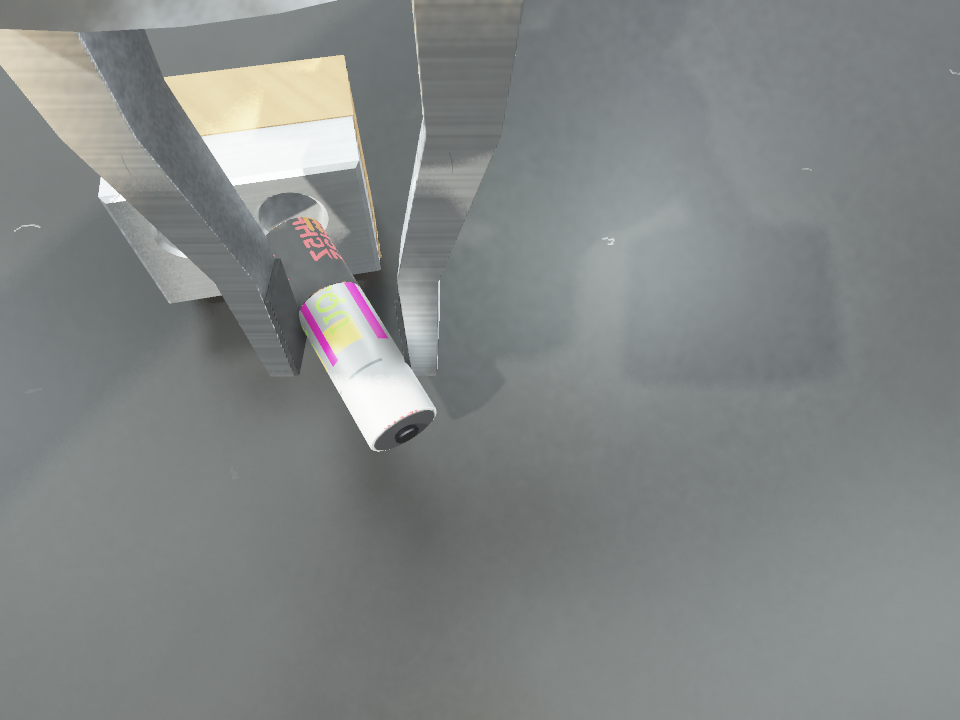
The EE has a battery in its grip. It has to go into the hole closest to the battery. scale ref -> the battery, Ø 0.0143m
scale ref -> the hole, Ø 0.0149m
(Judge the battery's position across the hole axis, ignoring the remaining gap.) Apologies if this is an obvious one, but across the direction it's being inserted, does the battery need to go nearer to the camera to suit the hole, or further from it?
further
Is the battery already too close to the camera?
Yes
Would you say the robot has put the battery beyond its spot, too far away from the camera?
No
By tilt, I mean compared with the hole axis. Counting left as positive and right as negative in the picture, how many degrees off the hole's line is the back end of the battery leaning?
-21°
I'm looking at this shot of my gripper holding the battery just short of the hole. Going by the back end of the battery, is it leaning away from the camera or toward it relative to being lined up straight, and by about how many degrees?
Away from the camera, 3°
